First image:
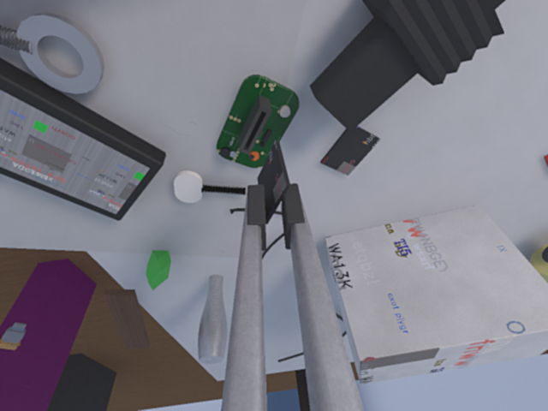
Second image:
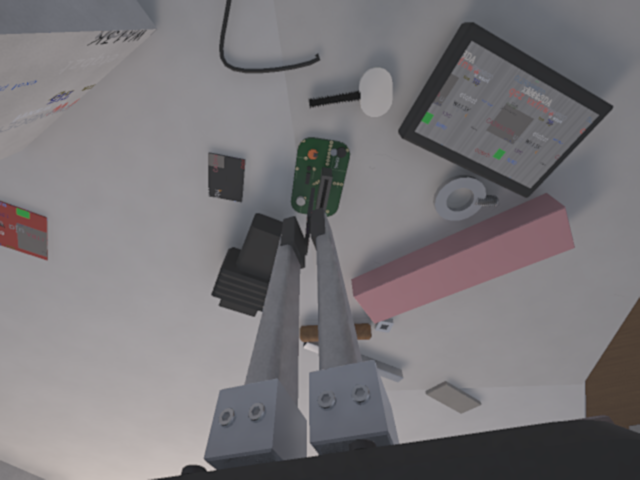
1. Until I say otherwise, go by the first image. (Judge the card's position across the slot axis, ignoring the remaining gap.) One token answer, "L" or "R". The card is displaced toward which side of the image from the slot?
R

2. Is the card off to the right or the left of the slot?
It's off to the right.

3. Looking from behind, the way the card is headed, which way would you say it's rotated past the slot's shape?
Counterclockwise.

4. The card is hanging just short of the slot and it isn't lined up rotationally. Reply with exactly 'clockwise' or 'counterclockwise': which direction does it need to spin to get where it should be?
clockwise

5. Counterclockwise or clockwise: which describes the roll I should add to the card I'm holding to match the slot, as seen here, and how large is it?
Clockwise, 4°.

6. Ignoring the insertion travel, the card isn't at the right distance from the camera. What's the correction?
Bring it closer to the camera.

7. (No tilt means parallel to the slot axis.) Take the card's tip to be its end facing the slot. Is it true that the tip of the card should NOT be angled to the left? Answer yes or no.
yes

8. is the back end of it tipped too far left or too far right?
right

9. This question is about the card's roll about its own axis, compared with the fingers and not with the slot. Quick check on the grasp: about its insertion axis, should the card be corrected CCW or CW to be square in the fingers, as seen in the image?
CCW

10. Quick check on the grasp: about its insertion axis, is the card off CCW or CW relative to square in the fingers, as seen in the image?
CW

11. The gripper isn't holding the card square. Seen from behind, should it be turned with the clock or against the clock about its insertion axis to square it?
It should be turned against the clock.
